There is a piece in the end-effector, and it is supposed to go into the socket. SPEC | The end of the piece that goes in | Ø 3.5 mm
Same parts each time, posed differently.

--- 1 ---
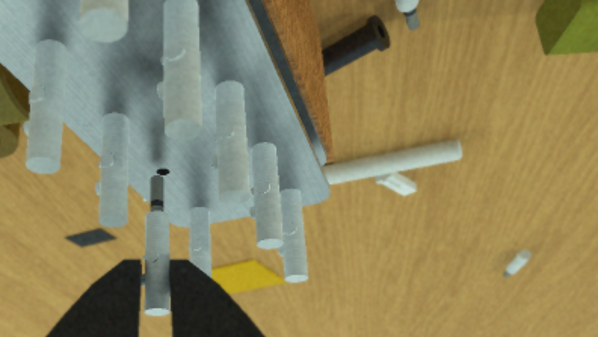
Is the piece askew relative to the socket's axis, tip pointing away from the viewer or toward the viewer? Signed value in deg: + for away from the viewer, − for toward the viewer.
0

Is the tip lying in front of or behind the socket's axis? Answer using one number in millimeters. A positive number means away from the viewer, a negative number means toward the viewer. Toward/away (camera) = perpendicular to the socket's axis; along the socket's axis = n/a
-1.1

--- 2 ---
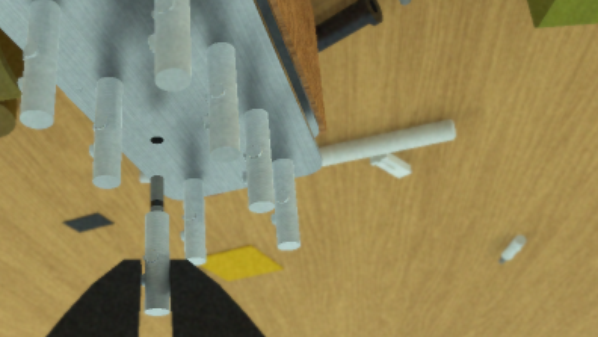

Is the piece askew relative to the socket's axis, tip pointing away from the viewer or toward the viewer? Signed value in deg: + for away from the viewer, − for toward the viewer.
0

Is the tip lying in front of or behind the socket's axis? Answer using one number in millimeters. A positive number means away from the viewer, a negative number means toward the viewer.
0.0

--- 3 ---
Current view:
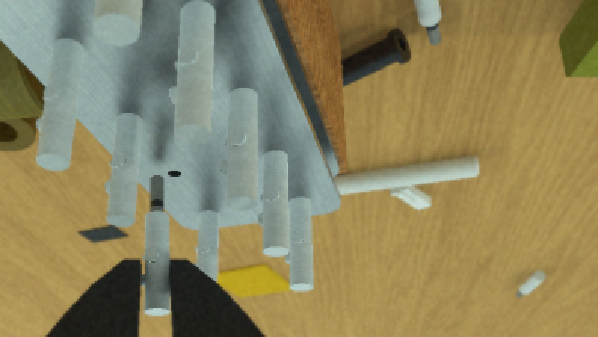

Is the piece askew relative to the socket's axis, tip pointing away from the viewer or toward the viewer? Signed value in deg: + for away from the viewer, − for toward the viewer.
0

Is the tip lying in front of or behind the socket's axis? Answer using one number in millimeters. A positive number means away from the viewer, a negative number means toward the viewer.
-2.2

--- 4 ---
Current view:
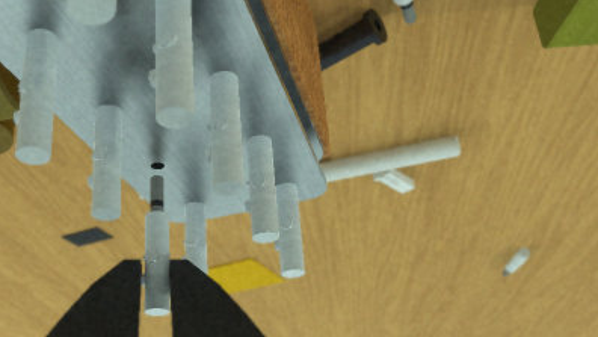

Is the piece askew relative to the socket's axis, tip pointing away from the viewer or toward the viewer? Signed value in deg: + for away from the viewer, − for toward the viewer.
0

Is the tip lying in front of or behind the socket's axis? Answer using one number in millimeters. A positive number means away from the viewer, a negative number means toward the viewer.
+1.3

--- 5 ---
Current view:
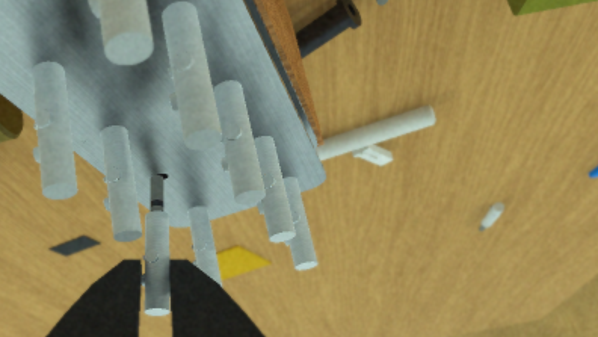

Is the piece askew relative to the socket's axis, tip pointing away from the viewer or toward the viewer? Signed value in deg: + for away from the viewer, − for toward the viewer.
+1

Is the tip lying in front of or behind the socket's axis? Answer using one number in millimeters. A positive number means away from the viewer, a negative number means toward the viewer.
-0.4

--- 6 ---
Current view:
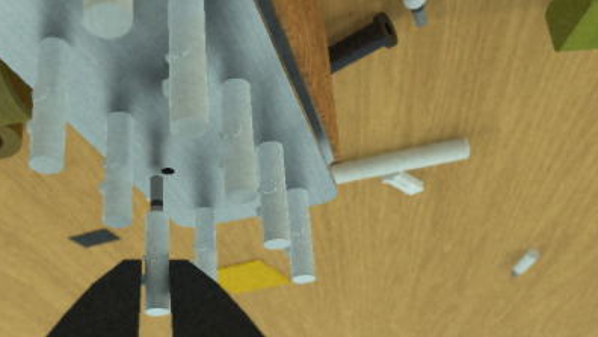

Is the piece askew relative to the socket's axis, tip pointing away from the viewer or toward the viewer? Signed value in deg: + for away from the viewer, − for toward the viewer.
0

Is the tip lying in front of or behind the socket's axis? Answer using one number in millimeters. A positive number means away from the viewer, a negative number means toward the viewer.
+0.9

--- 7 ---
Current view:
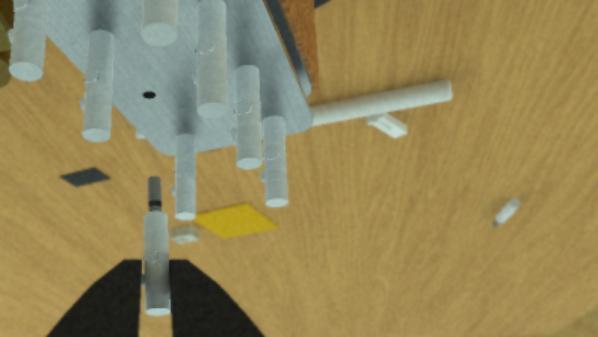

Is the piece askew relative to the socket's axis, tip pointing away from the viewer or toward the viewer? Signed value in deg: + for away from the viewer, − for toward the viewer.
+5

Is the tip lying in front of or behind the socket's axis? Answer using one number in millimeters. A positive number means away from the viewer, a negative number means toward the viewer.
+2.0

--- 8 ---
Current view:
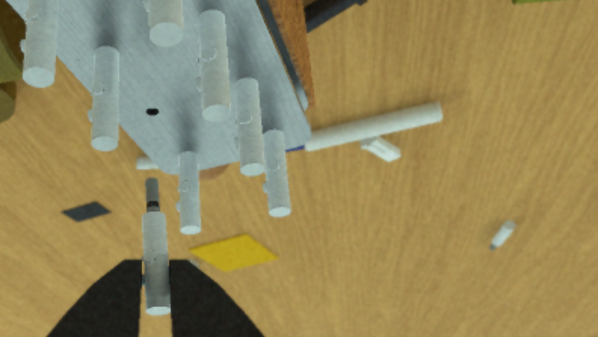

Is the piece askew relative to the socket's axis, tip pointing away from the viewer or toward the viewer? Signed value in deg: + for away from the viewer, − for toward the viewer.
+2

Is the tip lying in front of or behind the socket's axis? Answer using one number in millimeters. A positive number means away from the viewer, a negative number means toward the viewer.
-2.0
